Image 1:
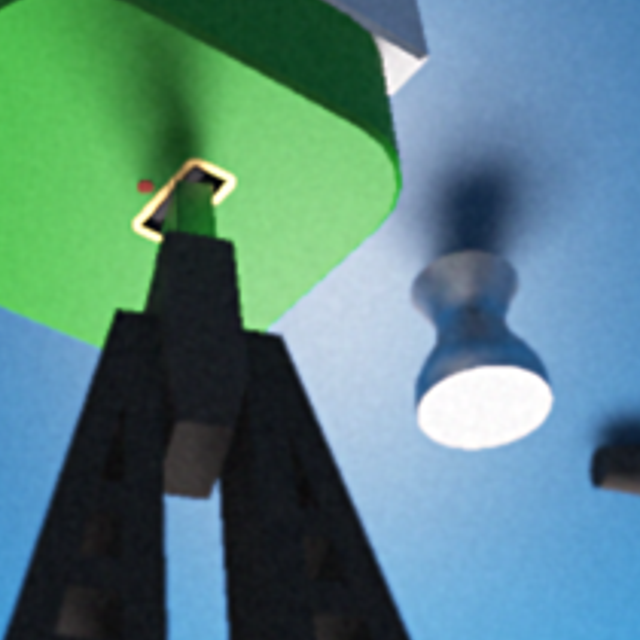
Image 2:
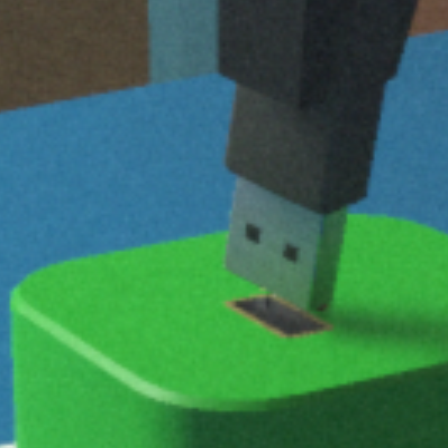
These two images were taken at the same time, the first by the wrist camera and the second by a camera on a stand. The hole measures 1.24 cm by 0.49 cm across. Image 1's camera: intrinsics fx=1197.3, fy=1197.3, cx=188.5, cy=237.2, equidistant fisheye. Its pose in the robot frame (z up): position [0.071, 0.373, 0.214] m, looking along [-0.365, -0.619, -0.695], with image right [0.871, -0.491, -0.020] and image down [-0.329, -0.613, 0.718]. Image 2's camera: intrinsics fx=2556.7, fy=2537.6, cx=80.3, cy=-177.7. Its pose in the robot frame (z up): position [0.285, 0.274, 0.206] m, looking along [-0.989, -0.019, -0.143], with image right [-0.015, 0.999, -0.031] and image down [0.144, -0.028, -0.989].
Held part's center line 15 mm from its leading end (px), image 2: [298, 158]
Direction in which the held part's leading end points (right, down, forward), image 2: [-0.13, 0.95, 0.29]
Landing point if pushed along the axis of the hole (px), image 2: [277, 315]
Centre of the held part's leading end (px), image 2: [277, 285]
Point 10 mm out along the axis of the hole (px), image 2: [276, 226]
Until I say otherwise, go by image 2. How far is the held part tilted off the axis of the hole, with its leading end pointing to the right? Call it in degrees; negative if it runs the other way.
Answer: -10
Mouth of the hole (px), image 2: [278, 315]
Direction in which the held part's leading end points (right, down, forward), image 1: [-0.03, -0.56, 0.83]
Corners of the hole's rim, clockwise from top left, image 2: [229, 303], [268, 295], [328, 328], [288, 336]
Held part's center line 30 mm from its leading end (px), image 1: [190, 396]
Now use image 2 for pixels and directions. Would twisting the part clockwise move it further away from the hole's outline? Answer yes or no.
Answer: No
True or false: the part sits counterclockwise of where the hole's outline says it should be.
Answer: True.
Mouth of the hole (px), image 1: [183, 203]
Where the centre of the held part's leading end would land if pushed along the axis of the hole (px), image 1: [183, 203]
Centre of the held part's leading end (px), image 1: [182, 224]
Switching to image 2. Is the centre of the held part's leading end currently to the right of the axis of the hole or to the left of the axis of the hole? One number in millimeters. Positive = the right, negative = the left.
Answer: 0
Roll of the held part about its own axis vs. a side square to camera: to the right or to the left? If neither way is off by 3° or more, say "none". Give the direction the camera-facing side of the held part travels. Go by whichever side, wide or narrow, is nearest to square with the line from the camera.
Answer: Left
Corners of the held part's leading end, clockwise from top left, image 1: [174, 177], [213, 184], [190, 269], [153, 262]
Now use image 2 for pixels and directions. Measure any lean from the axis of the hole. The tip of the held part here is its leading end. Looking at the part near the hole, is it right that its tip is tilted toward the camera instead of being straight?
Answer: No
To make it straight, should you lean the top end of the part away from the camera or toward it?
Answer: away
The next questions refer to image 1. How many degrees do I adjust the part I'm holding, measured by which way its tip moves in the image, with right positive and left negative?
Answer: 3°
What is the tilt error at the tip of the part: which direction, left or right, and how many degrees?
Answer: Left, 3°
